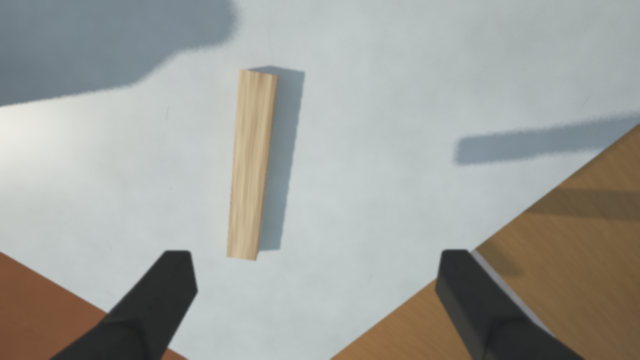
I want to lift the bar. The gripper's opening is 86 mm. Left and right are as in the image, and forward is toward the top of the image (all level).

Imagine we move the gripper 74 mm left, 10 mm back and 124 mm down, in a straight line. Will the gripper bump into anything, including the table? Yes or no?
Yes
